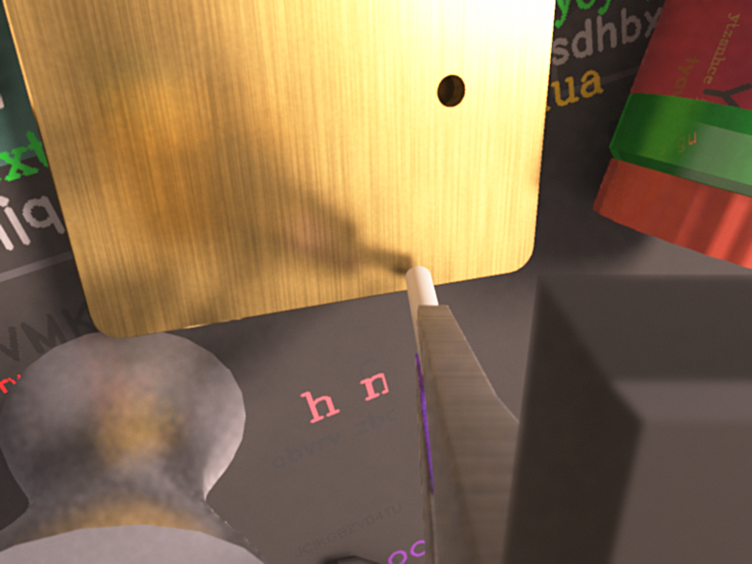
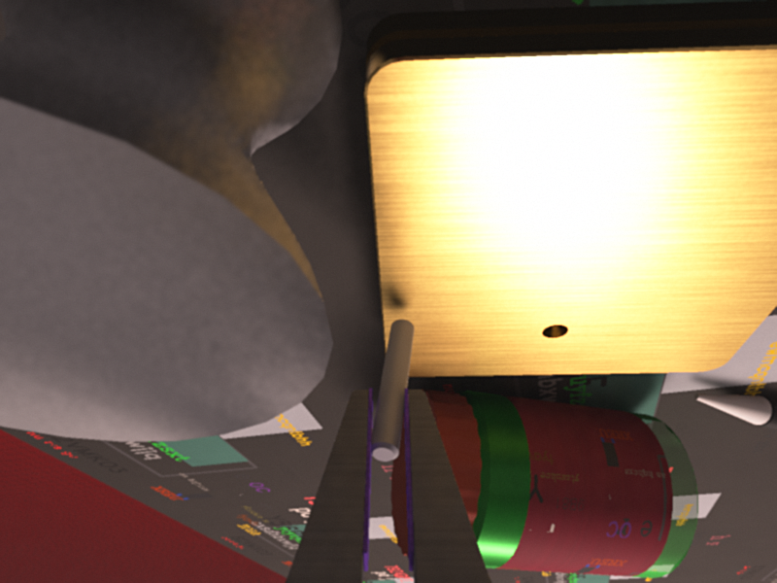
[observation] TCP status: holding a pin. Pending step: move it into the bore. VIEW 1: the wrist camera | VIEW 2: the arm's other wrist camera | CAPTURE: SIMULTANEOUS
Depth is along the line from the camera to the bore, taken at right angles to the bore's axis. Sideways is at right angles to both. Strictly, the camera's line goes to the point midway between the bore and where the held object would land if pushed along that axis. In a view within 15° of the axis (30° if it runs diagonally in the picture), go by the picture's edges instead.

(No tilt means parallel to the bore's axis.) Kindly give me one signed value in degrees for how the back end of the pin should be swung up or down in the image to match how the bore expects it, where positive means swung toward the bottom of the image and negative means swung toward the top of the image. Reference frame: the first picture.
-14°
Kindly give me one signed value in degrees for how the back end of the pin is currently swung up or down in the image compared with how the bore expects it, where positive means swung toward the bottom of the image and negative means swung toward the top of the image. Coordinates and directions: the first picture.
+14°
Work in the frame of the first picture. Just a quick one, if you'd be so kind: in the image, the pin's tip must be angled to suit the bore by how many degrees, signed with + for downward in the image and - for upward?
+14°
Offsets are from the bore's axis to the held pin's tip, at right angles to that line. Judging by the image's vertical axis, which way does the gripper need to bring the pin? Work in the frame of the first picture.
Up
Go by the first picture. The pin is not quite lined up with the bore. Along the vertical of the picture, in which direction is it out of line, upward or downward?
Downward
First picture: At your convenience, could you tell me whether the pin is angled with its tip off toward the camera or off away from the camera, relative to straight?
Away
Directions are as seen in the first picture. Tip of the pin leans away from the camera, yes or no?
Yes
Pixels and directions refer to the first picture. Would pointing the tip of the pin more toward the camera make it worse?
No
